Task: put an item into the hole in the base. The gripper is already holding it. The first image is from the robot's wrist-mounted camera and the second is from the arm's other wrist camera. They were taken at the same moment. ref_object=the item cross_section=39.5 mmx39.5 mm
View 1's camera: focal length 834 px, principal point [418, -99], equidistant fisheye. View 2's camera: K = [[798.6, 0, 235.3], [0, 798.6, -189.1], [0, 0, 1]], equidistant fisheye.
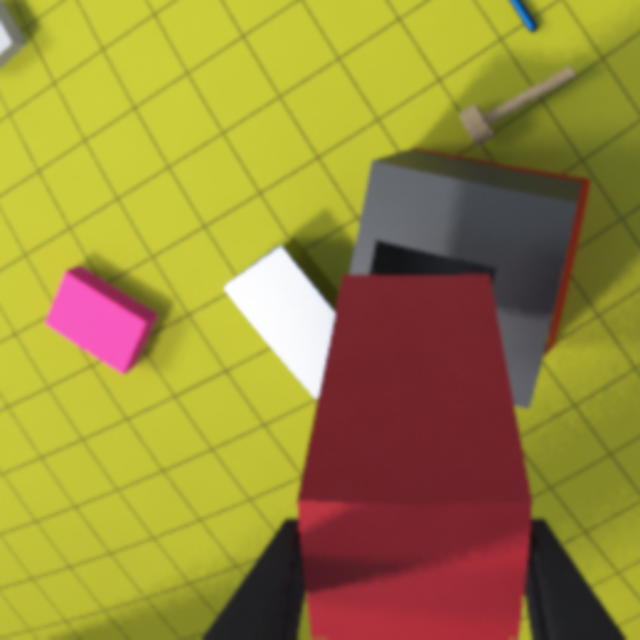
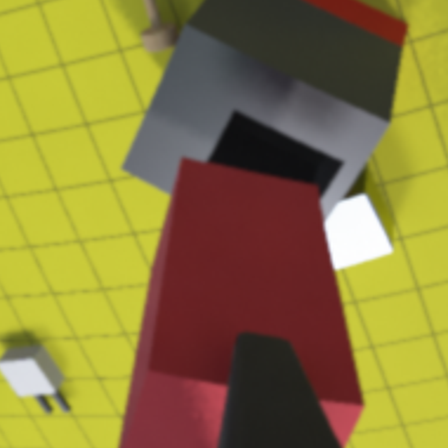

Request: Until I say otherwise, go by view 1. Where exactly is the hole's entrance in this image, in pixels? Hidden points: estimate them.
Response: [423, 311]
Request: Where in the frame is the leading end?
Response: [416, 337]
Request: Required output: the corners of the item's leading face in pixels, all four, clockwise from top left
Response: [342, 274], [489, 274], [485, 392], [346, 392]
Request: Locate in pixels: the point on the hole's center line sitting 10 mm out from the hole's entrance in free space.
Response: [416, 319]
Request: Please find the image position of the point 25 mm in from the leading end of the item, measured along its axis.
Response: [415, 384]
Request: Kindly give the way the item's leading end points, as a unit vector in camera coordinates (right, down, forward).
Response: [0.00, 0.00, 1.00]
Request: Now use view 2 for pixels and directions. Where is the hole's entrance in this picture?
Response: [265, 178]
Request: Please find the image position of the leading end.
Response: [232, 229]
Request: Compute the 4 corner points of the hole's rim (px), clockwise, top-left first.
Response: [233, 108], [345, 161], [294, 240], [190, 190]
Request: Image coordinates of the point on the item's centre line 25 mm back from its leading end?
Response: [232, 274]
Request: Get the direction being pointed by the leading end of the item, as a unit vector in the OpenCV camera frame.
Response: [0.00, 0.00, 1.00]
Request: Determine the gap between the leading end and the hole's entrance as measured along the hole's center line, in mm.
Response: 36.4
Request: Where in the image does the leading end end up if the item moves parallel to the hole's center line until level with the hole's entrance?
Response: [262, 162]
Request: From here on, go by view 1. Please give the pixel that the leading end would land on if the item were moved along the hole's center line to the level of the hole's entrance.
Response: [442, 304]
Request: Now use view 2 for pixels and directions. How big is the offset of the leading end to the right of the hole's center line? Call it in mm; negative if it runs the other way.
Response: -3.0
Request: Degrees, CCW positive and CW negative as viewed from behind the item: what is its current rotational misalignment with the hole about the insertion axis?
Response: 10°
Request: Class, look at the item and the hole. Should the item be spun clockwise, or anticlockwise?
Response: clockwise
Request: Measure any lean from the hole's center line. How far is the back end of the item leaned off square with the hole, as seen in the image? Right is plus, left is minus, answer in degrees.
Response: 11°
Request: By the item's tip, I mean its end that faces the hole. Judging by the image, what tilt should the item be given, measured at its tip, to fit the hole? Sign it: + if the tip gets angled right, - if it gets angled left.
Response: 11°
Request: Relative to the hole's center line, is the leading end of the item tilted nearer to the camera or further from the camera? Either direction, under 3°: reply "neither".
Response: Further
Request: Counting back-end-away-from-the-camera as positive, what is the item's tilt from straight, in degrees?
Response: -14 degrees
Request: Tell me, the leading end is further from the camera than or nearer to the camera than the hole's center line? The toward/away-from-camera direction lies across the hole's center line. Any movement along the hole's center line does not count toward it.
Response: Nearer
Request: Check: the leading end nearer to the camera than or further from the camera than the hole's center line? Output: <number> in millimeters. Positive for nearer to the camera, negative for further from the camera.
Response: 5.8
